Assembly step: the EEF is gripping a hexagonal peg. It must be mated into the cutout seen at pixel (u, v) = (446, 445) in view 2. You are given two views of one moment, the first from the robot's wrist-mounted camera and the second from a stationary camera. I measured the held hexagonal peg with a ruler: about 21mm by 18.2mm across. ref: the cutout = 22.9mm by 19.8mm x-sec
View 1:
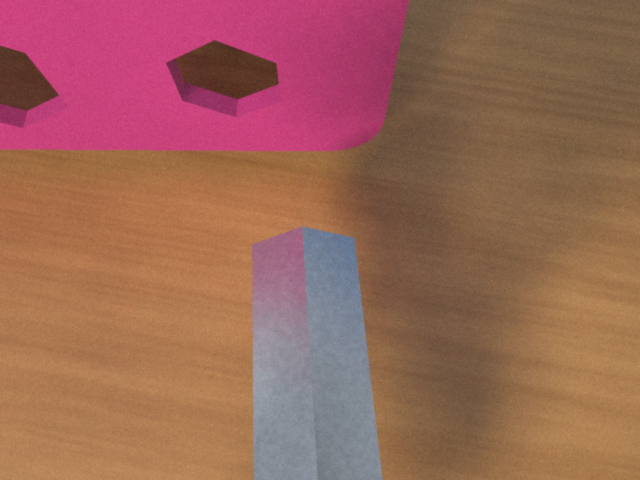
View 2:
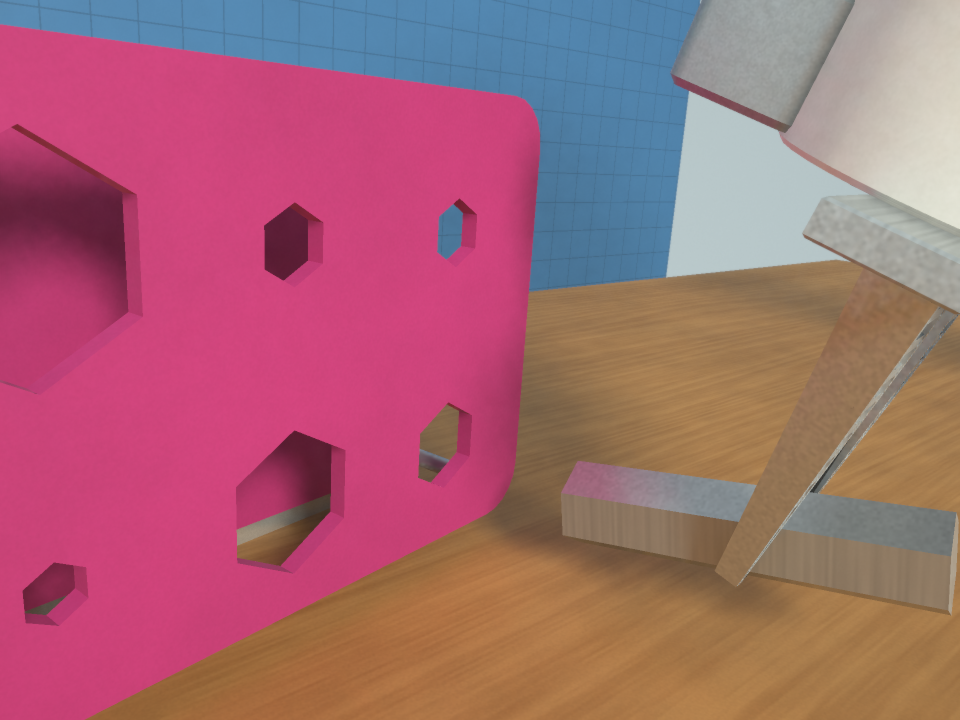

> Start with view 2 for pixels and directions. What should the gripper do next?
Swing the hexagonal peg's rear end 10 deg toward the bottom of the picture, pivoting on its tip. Move the hexagonal peg 1.8 mm toward the top of the picture and 17.8 mm nearer to the camera. Then slide it straight in.

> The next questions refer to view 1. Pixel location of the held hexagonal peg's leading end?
(304, 254)

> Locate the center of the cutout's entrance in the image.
(226, 83)

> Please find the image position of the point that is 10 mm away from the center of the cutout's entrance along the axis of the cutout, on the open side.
(222, 128)

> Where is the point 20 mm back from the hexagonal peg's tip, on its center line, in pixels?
(310, 360)

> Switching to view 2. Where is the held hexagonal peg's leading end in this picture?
(579, 501)

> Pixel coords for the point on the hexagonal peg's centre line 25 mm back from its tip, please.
(677, 518)

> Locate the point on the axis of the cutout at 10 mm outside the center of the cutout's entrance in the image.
(477, 456)

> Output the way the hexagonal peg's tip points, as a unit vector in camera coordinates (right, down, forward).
[-0.83, -0.05, 0.56]

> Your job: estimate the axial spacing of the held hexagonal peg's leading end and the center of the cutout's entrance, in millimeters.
30.9

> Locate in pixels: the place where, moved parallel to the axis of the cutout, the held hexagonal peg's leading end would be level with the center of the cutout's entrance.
(480, 465)

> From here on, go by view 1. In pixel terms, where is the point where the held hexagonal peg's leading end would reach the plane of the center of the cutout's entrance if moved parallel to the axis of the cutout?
(307, 113)

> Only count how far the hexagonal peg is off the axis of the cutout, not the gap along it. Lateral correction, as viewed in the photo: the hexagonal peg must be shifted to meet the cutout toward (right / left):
Left

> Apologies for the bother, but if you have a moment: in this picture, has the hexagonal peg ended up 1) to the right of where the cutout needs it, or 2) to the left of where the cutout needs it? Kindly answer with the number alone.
1

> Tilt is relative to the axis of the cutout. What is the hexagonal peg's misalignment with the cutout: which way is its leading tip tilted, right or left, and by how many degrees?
Left, 3 degrees

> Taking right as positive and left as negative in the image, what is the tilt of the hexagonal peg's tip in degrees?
-3°
